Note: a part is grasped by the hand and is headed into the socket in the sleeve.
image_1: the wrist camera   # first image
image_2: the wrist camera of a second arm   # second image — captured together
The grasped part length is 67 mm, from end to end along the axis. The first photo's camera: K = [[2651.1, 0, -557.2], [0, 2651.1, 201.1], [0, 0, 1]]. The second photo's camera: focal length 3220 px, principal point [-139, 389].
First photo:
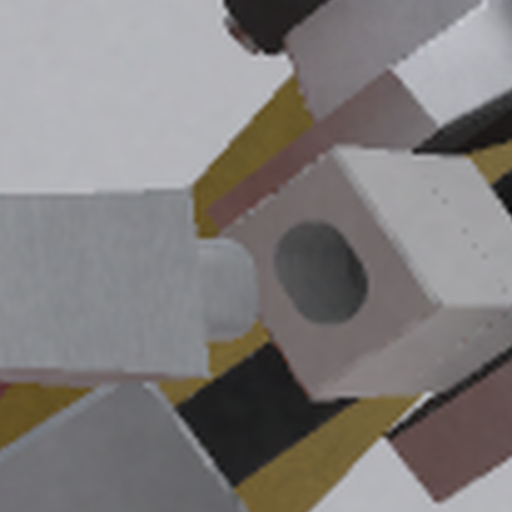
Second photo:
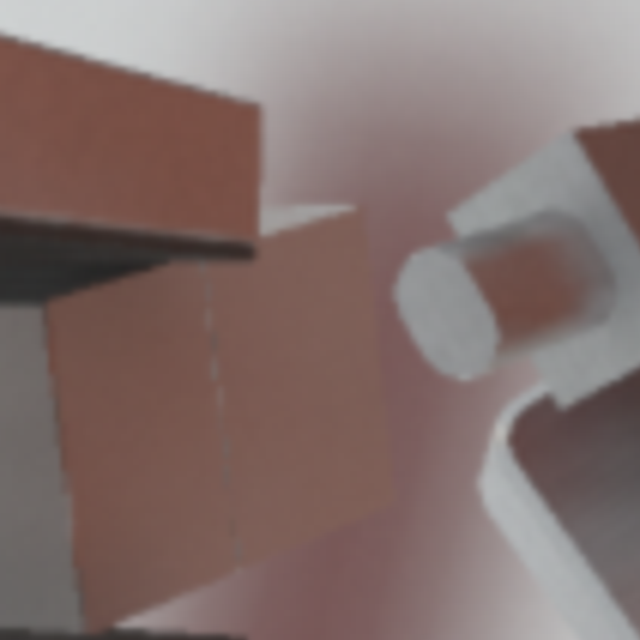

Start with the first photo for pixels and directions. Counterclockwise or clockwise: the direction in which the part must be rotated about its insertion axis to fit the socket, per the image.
counterclockwise

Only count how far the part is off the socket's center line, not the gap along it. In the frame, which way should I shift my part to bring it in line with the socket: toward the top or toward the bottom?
top

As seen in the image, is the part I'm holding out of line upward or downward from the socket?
downward
